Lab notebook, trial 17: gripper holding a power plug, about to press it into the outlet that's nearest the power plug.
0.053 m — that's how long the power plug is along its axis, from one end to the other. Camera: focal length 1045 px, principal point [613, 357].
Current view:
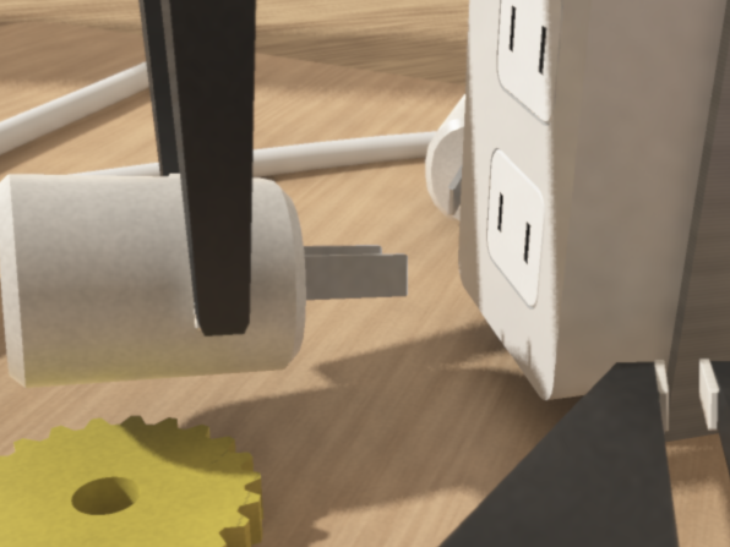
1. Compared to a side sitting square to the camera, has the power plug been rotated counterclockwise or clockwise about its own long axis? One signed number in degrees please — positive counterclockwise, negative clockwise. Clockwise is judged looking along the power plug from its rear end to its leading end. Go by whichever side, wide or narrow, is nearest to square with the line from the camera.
-7.5

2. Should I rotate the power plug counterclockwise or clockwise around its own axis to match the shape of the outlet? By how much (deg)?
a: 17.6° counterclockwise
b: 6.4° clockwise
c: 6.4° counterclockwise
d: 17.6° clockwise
d

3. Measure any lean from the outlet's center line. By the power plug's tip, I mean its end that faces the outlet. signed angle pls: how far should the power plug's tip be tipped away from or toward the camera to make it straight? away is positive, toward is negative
-4.8°

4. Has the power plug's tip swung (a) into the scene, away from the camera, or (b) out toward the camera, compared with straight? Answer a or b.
a

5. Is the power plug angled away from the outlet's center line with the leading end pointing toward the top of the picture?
No

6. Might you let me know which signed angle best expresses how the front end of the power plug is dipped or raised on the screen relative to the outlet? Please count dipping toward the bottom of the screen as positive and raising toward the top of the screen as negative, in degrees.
+3.0°
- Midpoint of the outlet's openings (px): [513, 227]
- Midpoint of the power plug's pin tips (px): [393, 269]
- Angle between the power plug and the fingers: 88.9°
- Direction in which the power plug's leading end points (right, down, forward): [0.87, -0.07, 0.49]
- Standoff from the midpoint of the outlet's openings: 20 mm
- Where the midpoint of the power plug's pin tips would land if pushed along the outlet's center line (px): [515, 260]
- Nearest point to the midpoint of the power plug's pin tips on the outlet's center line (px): [391, 235]
